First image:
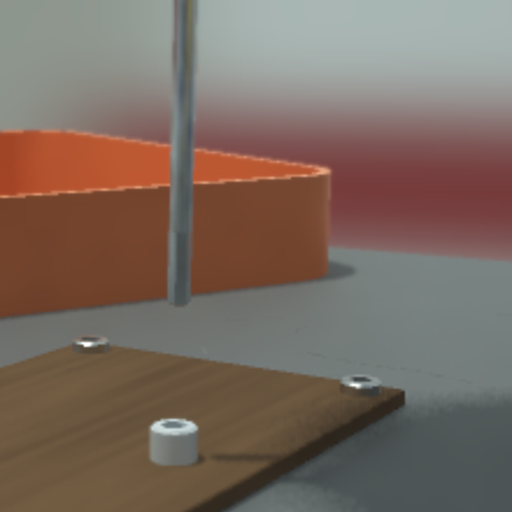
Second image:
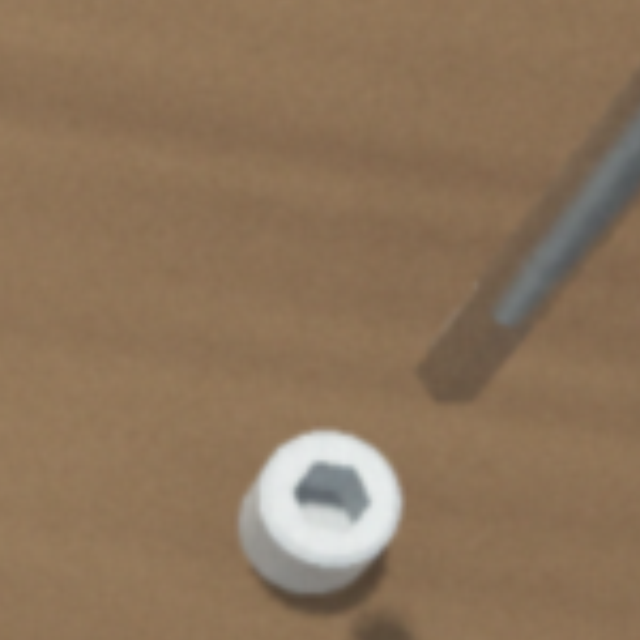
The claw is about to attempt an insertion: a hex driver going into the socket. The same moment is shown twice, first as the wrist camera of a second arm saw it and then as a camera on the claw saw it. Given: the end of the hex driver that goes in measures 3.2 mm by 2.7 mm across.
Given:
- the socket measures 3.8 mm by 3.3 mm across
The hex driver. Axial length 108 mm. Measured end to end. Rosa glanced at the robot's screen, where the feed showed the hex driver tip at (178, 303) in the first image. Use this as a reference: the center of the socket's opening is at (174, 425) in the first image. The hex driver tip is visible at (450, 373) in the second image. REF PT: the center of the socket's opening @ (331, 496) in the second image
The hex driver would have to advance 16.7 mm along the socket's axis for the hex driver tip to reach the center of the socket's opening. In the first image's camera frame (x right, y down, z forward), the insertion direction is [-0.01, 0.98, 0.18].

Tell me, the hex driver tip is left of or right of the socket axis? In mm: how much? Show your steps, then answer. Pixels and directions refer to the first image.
Leading end at (178, 303), socket at (174, 425)
Gap along the axis ≈ 16.7 mm
Pushed straight in, it lands at (177, 423)
Its miss has a component of 3.1 px right
Scale that way ≈ 7.29 px/mm
Offset = 3.1 / 7.29 = 0.4 mm
Answer: right, 0.4 mm
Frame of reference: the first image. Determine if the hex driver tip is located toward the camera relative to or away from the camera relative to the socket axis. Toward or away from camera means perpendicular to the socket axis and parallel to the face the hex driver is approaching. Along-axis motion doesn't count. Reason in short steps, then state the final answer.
The first image: leading end at (178, 303), socket at (174, 425)
The second image: leading end at (450, 373), socket at (331, 496)
Let g be the gap along the axis, d the offset away from the first image's camera, and s the offset to the right in the first image
s ≈ 0.4 mm
In the first image it looks 16.3 mm out along the axis: 0.96 g + 0.28 d = 16.3
In the second image it looks 7.0 mm out along the axis: 0.39 g + 0.79 d - 0.48 s = 7.0
Solving: g = 16.7 mm, d = 0.8 mm
Answer: away
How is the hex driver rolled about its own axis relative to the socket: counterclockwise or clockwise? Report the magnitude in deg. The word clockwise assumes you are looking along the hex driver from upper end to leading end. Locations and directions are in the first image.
counterclockwise, 9 deg
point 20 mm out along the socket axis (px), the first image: (176, 281)
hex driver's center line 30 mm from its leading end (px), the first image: (183, 80)
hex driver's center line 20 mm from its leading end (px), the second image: (591, 196)
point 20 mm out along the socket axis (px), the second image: (445, 345)
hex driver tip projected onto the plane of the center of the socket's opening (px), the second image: (354, 497)
